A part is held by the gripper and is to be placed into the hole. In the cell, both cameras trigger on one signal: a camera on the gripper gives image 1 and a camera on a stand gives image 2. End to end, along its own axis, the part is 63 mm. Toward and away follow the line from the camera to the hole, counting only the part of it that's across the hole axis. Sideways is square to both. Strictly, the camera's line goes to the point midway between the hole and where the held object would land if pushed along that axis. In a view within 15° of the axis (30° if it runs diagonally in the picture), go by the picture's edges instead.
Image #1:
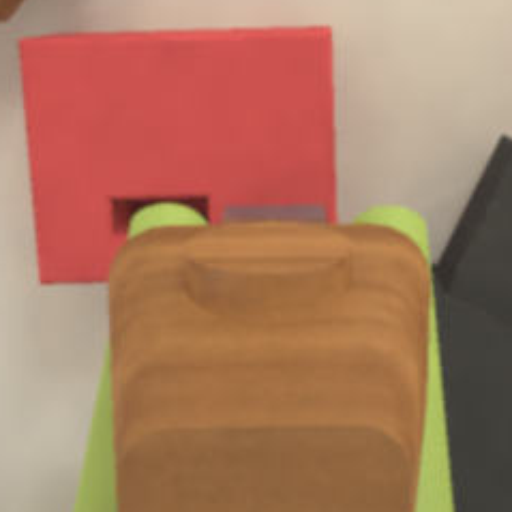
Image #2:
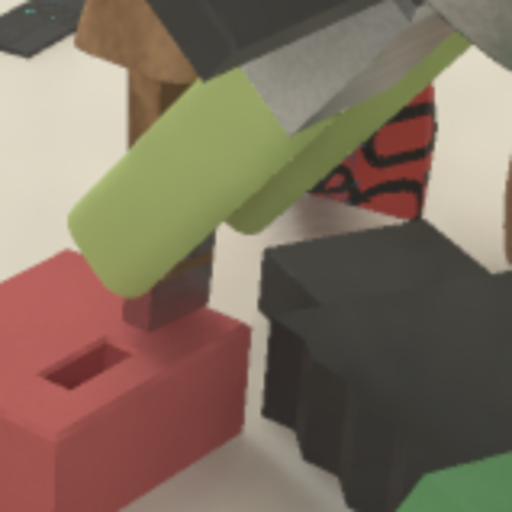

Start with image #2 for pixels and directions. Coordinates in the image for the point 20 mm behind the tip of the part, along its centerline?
(177, 176)
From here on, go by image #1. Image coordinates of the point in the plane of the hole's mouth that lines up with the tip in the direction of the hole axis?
(275, 218)
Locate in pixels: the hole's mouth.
(159, 217)
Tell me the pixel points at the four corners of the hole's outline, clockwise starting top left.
(109, 200), (207, 198), (209, 233), (112, 236)
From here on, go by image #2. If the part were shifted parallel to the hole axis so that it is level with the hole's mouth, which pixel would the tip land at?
(165, 322)
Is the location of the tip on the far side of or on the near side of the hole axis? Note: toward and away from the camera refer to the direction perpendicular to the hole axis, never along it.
Far side
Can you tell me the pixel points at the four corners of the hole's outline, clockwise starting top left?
(41, 374), (106, 338), (133, 350), (69, 387)
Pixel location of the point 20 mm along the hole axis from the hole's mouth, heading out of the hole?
(93, 224)
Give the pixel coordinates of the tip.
(165, 313)
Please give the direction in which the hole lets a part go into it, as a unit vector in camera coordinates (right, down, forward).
[0.00, 0.84, 0.54]
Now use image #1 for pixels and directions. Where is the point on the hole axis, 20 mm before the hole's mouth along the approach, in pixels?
(124, 266)
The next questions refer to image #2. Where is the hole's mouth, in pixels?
(88, 362)
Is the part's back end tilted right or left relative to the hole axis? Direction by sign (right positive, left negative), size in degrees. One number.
1
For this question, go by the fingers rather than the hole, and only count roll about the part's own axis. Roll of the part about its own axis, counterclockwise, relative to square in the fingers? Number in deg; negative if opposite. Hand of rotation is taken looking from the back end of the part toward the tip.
0
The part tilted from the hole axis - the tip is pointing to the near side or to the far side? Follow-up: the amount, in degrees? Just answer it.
Near side, 2°
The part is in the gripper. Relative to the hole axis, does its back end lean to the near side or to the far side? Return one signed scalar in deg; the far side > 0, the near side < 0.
2
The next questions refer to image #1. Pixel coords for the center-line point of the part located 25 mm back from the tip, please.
(272, 288)
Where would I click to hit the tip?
(274, 221)
